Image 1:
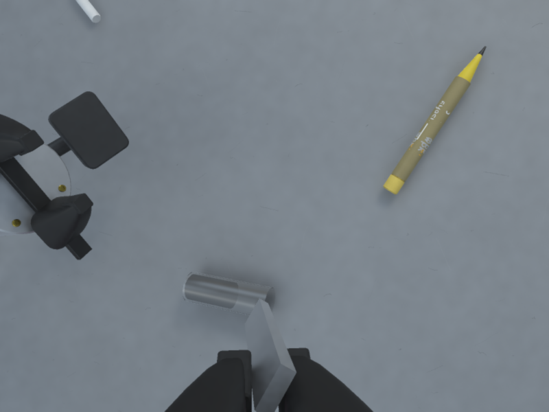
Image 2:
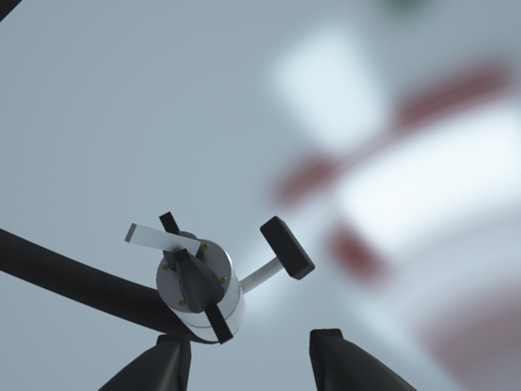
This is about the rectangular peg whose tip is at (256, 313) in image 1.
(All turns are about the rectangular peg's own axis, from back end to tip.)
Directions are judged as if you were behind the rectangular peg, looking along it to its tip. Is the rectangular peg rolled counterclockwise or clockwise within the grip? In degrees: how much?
31 degrees clockwise
